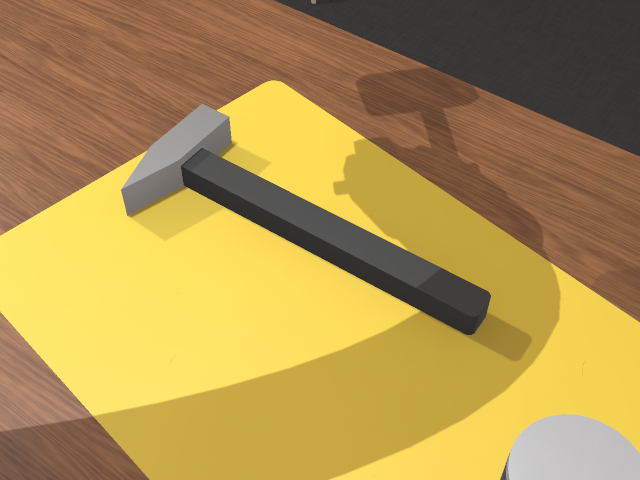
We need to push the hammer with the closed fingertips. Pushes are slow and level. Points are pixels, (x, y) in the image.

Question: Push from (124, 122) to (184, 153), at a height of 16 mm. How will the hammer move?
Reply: It slides along with almost no turn.
